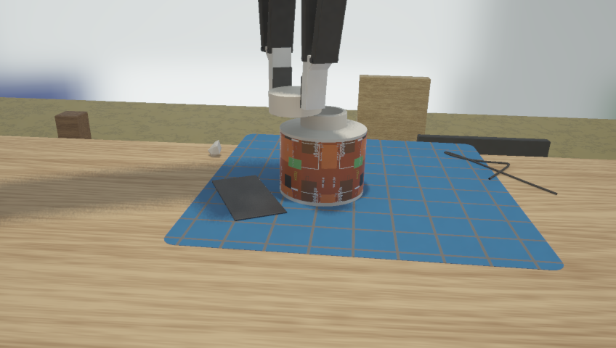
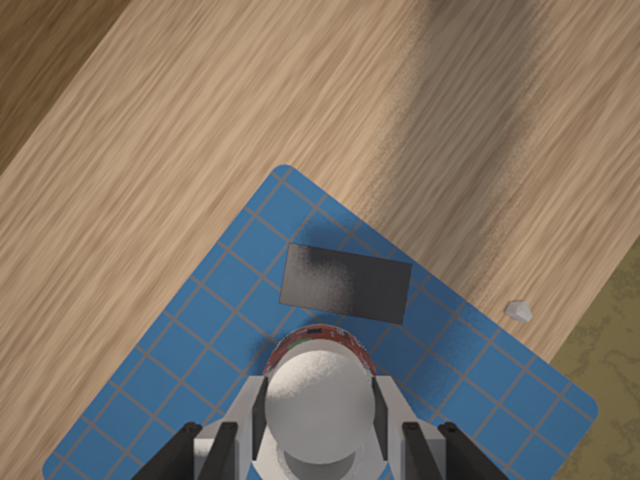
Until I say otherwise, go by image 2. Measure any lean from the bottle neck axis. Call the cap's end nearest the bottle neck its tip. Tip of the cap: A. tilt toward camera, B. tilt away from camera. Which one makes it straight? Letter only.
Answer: A
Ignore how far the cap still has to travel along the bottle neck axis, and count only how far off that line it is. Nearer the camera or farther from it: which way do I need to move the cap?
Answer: Farther from it.
